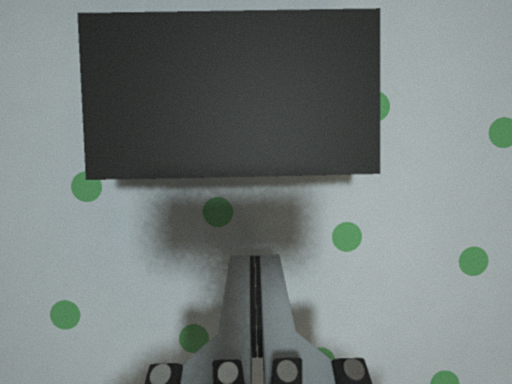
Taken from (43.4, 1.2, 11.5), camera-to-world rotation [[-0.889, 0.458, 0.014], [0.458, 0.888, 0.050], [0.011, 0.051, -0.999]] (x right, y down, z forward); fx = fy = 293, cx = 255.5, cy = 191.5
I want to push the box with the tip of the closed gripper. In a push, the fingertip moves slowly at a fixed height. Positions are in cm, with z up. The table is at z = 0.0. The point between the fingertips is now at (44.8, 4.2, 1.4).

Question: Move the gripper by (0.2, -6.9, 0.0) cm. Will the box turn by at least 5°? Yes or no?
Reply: Yes
